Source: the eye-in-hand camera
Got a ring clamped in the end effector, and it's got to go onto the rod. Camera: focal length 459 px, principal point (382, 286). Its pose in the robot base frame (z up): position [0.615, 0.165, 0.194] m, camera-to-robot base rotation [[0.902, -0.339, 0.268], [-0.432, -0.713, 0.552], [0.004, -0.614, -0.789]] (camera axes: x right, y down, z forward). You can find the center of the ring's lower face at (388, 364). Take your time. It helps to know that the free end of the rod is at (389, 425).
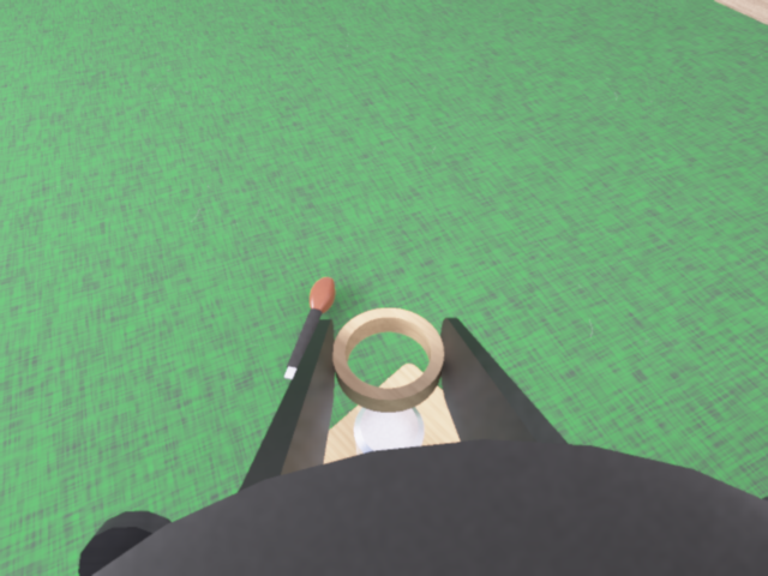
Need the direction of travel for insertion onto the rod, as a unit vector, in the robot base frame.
[0.00, 0.00, -1.00]

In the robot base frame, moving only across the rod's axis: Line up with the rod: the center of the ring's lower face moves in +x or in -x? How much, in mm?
2 mm -x

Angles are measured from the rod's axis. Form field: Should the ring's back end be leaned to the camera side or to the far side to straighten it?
The back end should be leaned 5° to the camera side.

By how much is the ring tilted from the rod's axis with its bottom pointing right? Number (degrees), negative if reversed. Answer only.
2

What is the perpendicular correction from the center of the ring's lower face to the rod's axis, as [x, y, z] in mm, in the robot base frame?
[-2.3, -6.2, 0.0]

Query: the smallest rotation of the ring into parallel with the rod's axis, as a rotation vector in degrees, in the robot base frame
[6, -1, 0]

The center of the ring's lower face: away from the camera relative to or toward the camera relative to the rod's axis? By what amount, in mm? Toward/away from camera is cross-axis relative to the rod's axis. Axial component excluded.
7 mm away

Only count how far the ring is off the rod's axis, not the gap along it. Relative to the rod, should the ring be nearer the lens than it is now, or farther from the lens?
Nearer
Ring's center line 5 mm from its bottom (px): (388, 353)
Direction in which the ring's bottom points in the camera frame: [0.02, 0.69, 0.73]
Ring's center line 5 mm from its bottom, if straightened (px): (388, 355)
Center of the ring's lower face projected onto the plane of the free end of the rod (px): (387, 404)
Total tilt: 6 degrees
